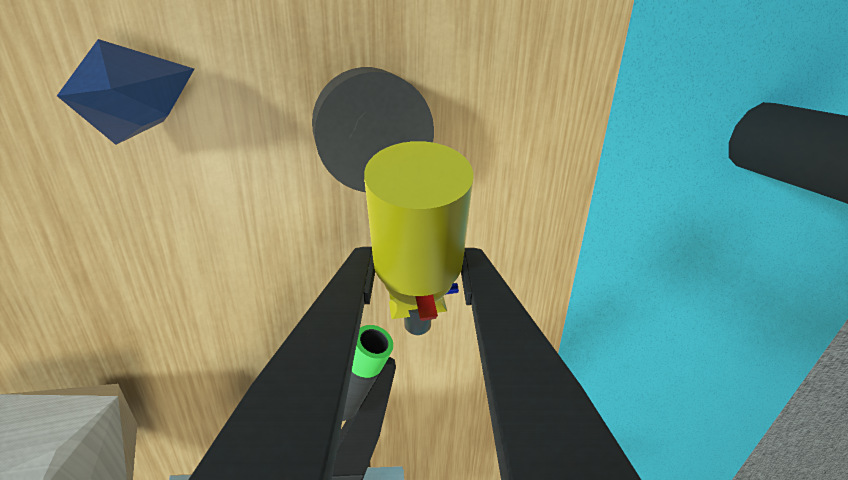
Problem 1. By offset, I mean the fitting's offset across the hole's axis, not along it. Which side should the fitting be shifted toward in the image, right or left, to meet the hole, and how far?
Left, 10 mm

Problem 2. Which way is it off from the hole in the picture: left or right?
Right

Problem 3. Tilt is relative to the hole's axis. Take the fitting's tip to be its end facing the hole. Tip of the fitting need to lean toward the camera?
Yes

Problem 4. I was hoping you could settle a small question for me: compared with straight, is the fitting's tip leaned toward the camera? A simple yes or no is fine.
No

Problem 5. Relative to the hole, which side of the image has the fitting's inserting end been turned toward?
Right

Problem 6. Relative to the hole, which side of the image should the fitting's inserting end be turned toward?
Left

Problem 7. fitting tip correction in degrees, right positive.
-17

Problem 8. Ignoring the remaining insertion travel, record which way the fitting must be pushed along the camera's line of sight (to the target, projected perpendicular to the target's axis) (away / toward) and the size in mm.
Toward, 5 mm
